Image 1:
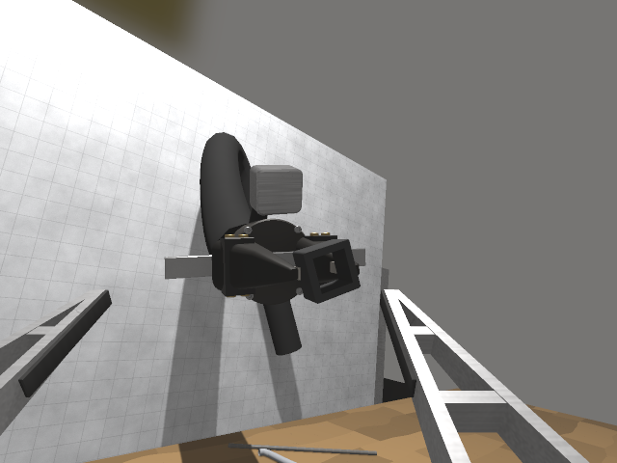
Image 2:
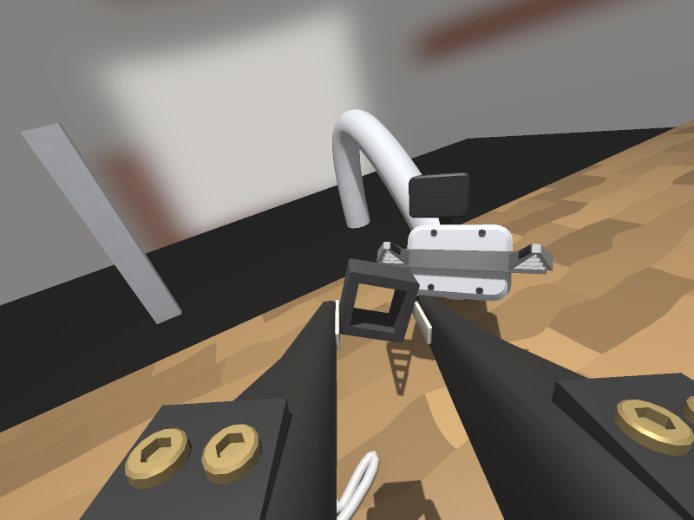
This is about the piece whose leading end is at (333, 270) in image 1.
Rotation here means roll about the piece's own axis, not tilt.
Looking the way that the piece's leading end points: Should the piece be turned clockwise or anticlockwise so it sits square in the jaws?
anticlockwise
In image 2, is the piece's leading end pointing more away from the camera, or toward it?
away
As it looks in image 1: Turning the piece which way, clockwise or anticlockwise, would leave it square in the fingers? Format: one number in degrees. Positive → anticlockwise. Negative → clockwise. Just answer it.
-14
